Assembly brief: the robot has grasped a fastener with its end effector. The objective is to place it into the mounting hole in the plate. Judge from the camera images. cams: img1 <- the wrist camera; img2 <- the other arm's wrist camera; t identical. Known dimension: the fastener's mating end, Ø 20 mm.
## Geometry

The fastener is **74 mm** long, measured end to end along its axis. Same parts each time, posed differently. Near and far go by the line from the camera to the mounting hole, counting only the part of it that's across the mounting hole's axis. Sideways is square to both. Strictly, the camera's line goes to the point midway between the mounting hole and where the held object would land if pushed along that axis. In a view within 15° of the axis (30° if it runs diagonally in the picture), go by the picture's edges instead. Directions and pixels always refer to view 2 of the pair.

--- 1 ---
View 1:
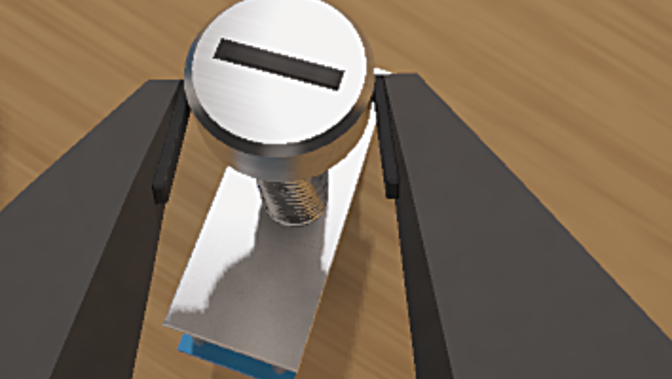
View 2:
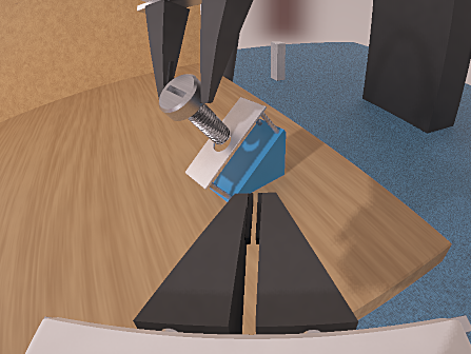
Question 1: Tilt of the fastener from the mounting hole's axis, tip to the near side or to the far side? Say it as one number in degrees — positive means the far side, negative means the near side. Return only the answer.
5

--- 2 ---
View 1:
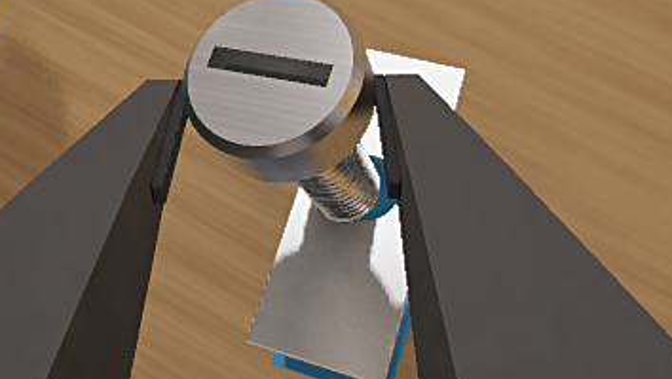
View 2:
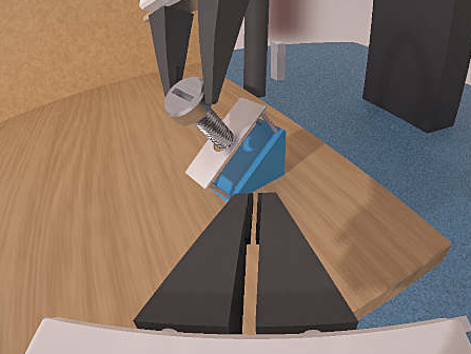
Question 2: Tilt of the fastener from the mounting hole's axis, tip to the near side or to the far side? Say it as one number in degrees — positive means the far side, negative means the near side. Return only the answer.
7

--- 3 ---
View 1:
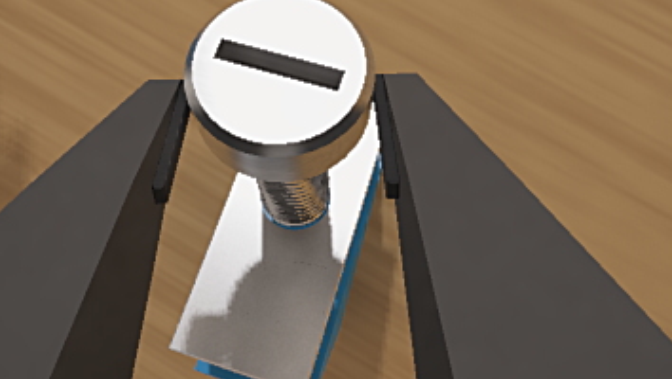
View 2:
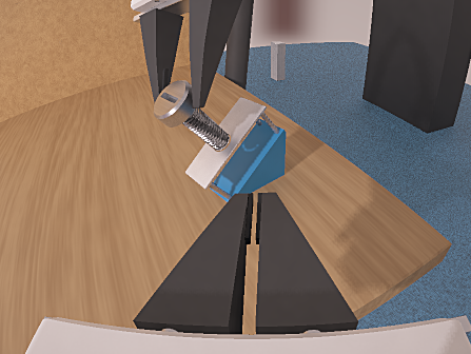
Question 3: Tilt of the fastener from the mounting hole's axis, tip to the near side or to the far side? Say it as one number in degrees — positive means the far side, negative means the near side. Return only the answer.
0
